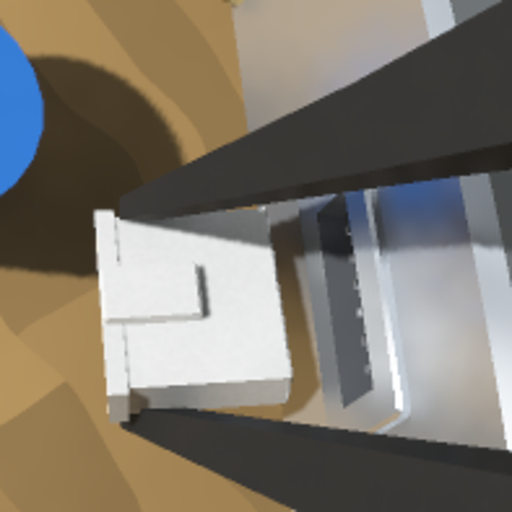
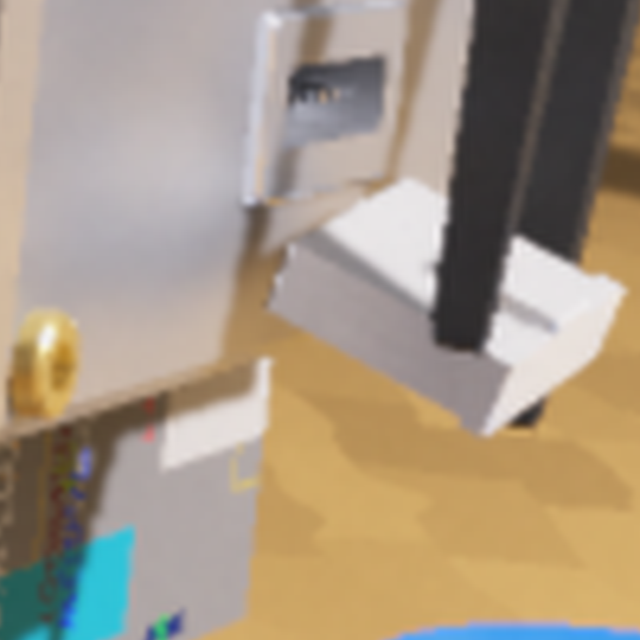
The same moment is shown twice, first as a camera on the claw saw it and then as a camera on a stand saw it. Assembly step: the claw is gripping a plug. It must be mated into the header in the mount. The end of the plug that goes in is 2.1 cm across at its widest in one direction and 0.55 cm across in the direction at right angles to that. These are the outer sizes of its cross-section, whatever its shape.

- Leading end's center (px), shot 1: (277, 303)
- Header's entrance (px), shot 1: (344, 296)
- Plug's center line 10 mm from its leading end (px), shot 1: (183, 309)
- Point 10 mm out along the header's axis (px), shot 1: (253, 288)
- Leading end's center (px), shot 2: (335, 240)
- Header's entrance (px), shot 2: (337, 100)
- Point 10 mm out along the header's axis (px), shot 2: (466, 117)
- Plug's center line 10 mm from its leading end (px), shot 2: (453, 304)
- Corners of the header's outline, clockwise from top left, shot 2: (290, 67), (389, 53), (381, 131), (282, 150)
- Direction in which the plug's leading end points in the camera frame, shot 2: [-0.82, -0.46, 0.33]
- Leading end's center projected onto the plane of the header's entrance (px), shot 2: (308, 236)
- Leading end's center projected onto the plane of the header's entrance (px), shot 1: (295, 305)
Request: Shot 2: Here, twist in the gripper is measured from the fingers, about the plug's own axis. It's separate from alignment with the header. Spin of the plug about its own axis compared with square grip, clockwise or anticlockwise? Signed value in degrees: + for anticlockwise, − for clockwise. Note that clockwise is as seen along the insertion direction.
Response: 31.8
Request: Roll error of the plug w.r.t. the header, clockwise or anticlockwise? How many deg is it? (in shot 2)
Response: Anticlockwise, 9.4°
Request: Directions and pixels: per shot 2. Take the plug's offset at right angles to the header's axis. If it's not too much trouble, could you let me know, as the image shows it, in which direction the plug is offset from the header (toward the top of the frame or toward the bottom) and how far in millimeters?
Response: Toward the bottom of the frame, 10.2 mm
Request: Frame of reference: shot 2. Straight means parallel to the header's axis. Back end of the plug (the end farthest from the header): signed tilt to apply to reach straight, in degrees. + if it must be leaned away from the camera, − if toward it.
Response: -2.6°
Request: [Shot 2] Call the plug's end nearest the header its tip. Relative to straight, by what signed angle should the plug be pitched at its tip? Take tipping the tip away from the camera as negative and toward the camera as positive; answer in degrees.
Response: -2.6°
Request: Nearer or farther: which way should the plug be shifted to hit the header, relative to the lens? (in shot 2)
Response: Farther
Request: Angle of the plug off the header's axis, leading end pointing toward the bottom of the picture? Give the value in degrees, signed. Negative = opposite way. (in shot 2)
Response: -19.9
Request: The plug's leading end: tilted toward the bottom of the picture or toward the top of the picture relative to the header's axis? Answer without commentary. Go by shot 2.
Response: Up
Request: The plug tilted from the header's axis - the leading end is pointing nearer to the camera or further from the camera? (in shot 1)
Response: Nearer
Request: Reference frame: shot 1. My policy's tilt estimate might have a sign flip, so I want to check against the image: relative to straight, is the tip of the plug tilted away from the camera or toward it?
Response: The tip is tilted toward the camera.
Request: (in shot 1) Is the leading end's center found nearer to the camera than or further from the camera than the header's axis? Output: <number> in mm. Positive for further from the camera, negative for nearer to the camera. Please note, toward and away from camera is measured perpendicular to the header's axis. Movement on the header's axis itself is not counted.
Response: 10.3
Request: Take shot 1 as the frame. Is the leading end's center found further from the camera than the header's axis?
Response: Yes
